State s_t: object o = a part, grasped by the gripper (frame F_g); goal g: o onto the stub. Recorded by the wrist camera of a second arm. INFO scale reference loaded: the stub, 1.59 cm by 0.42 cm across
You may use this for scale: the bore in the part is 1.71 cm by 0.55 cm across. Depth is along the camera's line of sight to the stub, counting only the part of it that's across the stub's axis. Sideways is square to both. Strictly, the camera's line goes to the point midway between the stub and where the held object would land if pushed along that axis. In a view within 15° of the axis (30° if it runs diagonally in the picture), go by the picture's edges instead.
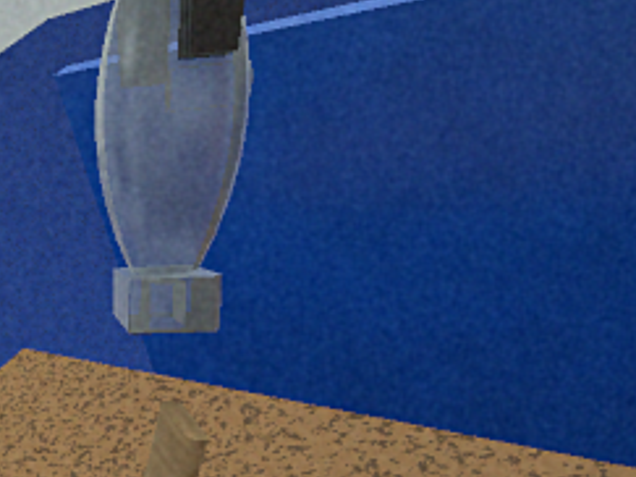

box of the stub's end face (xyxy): [161, 401, 208, 440]

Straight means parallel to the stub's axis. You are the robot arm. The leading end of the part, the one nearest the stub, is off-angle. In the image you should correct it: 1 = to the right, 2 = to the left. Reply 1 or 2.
2

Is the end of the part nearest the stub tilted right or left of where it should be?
right
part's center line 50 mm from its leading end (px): (170, 14)
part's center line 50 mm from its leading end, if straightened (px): (229, 3)
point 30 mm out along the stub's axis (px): (221, 264)
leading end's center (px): (161, 322)

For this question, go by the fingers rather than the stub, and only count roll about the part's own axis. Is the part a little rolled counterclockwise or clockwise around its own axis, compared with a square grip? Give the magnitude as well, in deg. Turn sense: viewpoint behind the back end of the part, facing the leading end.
clockwise, 12 degrees
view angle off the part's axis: 82 degrees

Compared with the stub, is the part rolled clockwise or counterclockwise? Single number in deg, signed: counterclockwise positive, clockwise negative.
-12

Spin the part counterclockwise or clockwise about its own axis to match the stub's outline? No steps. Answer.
counterclockwise

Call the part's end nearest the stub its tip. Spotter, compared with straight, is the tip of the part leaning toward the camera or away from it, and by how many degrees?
Toward the camera, 11°
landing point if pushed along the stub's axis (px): (140, 419)
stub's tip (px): (183, 419)
